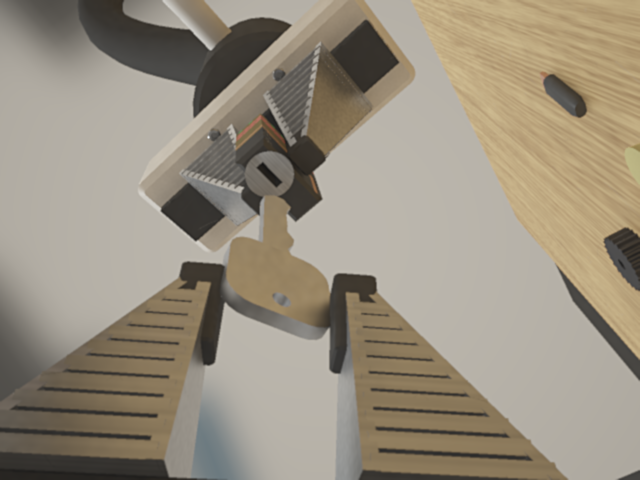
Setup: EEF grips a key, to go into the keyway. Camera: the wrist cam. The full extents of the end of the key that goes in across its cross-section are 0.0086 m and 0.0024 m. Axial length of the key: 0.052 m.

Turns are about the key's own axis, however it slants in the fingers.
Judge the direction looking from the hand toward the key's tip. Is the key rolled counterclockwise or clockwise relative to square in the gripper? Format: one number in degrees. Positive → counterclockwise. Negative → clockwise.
-23
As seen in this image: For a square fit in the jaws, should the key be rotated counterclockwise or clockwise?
Counterclockwise
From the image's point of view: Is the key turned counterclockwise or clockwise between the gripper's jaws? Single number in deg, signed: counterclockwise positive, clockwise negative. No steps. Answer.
-23
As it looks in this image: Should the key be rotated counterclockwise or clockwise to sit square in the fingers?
Counterclockwise
